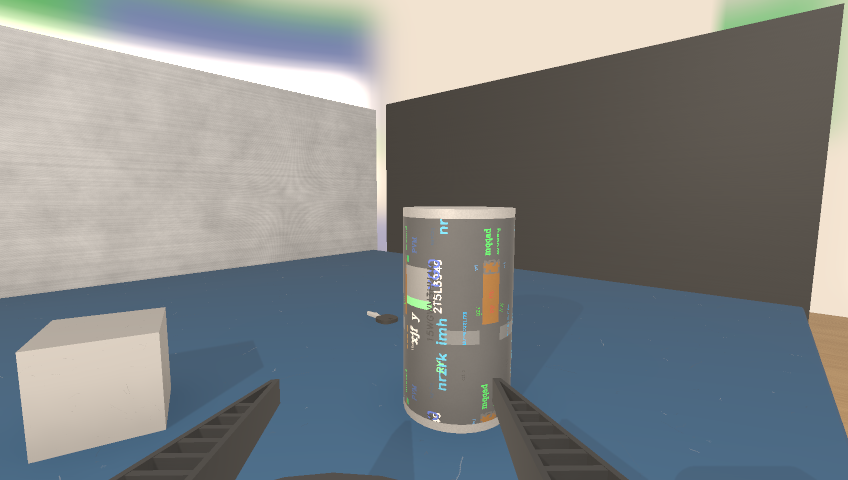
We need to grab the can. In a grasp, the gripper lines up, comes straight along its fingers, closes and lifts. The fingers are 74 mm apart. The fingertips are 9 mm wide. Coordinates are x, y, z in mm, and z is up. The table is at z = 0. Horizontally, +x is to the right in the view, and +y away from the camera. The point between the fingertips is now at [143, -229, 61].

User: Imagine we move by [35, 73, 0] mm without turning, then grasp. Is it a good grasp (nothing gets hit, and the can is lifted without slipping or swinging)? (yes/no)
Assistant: no

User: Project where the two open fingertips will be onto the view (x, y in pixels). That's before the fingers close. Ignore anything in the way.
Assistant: [395, 324] and [533, 323]
